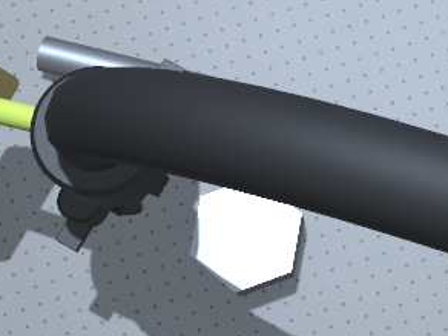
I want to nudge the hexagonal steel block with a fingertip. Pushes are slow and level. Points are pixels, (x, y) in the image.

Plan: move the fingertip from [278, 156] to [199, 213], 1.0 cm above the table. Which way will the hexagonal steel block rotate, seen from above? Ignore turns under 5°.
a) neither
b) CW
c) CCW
c
